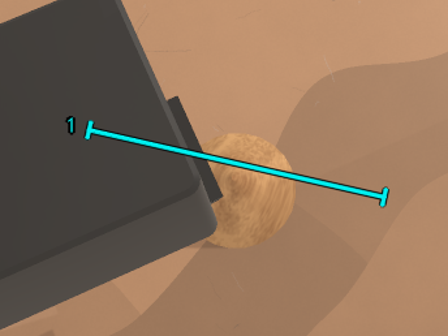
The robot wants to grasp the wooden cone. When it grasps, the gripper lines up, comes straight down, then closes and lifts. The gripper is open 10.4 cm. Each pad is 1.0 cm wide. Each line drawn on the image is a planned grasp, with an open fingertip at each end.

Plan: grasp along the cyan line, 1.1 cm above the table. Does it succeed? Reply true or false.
false
